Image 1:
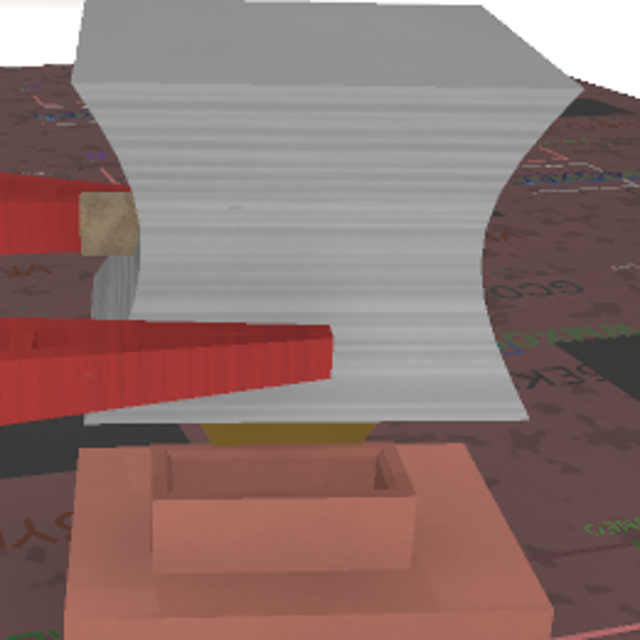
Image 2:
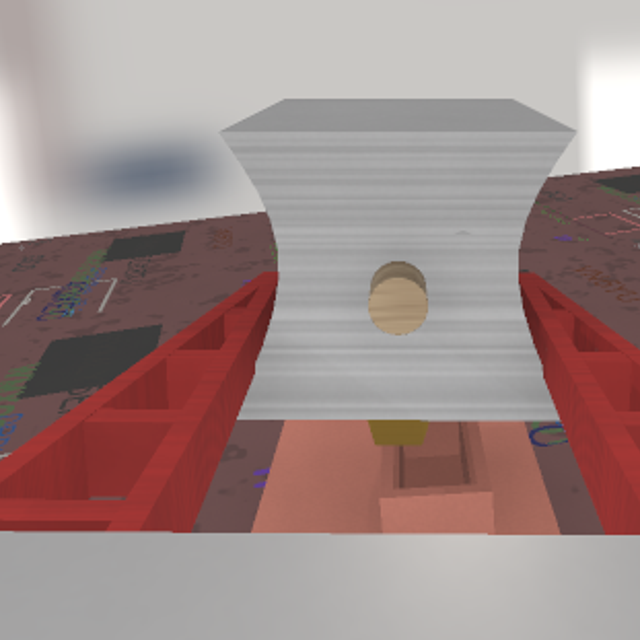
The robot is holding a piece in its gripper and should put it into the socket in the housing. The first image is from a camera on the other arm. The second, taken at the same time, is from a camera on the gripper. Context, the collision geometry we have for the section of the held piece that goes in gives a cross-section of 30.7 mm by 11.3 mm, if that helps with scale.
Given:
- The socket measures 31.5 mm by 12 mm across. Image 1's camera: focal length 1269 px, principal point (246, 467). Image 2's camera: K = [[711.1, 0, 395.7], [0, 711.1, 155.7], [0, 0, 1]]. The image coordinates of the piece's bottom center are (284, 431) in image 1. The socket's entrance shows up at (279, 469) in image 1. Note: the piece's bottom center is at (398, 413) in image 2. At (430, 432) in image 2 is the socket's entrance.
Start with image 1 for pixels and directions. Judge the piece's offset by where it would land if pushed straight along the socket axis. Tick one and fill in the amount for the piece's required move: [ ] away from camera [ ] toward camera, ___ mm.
Toward camera, 6.0 mm
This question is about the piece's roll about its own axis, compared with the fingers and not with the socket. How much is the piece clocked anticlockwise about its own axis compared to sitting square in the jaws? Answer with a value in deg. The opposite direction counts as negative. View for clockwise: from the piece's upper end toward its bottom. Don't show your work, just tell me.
0
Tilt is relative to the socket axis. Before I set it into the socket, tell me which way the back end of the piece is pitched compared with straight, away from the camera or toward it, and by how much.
Toward the camera by 4°
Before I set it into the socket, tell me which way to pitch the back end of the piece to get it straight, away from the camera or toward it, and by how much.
Away from the camera by 4°
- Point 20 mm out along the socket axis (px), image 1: (284, 343)
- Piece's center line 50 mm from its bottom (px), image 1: (302, 98)
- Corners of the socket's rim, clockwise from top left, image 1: (172, 453), (376, 450), (391, 486), (174, 489)
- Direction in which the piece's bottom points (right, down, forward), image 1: [-0.03, 0.86, 0.50]
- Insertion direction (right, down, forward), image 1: [-0.03, 0.90, 0.44]
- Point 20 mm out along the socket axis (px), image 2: (423, 332)
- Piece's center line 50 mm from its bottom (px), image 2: (398, 154)
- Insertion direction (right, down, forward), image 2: [0.07, 0.98, 0.16]
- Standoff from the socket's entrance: 3.6 mm
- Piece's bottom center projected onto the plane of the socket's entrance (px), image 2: (400, 430)
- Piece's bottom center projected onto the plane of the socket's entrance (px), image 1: (283, 452)
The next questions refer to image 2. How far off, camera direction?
1.4 mm too far from the camera.
